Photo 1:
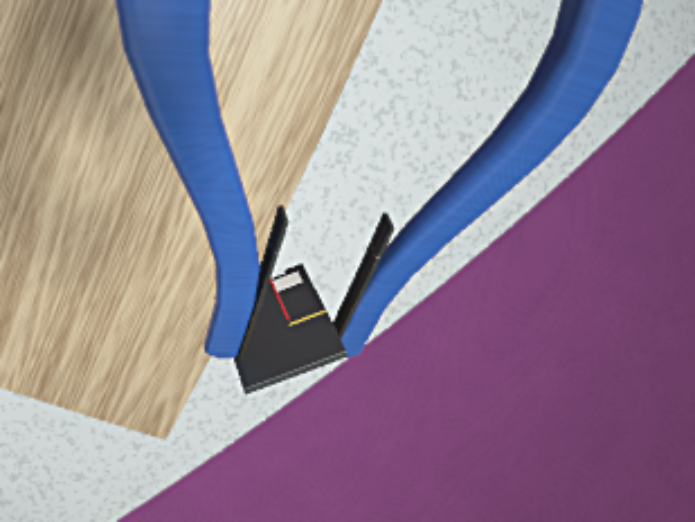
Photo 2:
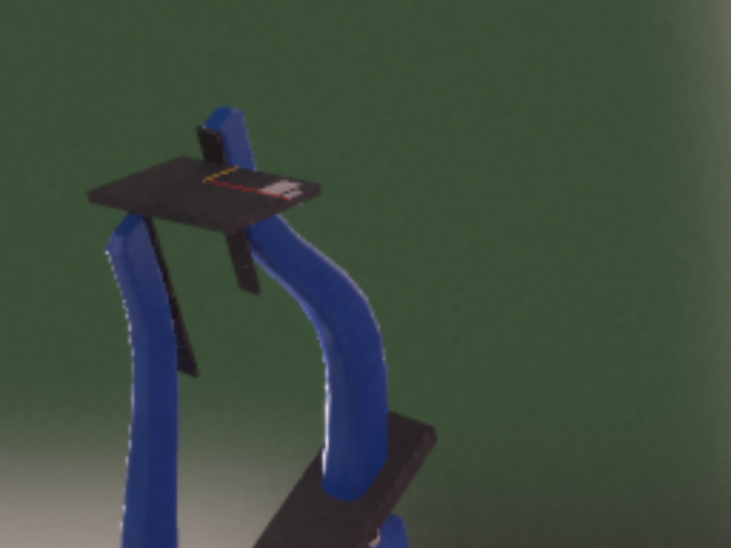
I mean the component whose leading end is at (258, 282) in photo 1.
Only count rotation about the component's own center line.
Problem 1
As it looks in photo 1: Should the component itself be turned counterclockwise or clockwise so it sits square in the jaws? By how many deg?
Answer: 26° clockwise
